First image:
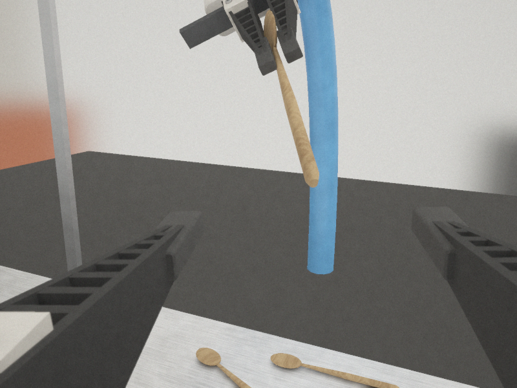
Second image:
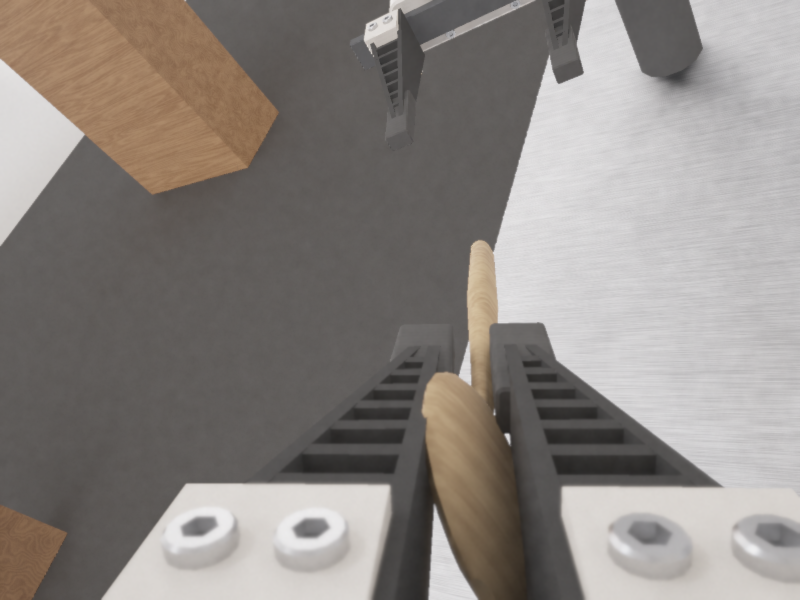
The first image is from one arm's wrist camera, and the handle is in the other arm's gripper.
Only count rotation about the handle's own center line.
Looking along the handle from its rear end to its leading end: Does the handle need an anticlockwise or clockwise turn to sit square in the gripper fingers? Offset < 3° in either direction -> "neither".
Clockwise
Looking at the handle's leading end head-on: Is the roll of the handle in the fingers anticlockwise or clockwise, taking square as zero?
Clockwise
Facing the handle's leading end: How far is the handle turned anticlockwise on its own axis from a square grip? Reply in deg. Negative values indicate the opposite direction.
-30
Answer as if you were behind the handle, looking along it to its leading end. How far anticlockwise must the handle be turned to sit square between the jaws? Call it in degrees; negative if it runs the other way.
-30
